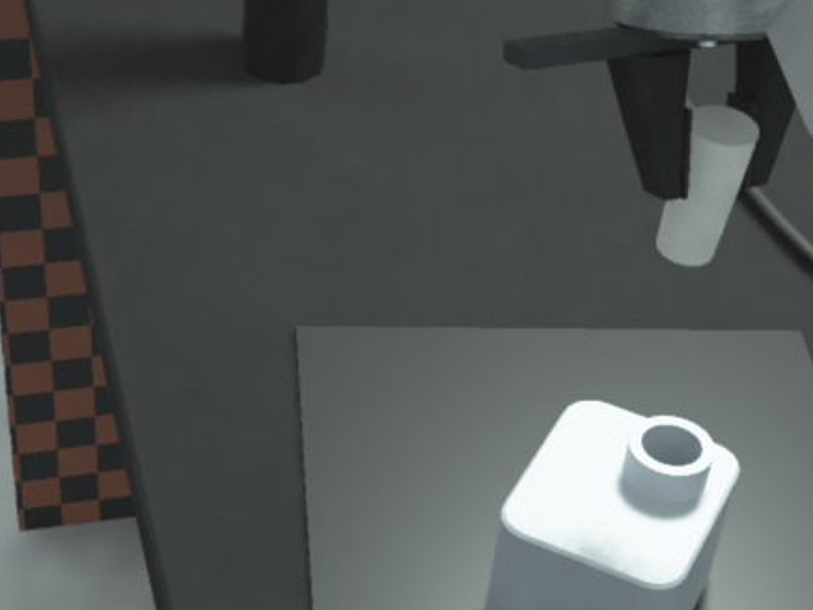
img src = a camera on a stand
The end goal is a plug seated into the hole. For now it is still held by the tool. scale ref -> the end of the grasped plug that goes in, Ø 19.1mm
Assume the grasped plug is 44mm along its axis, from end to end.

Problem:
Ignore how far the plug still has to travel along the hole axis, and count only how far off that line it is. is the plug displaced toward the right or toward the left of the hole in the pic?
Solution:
toward the left
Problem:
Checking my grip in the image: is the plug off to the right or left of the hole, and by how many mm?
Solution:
Left, 10.4 mm
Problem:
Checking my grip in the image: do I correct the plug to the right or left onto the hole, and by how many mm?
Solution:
Right, 10.4 mm
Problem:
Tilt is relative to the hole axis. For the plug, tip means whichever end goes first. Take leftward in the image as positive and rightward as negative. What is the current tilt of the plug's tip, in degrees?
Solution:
4°
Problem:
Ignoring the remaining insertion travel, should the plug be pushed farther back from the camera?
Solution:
No.
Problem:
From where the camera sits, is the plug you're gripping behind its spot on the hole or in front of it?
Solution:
Behind
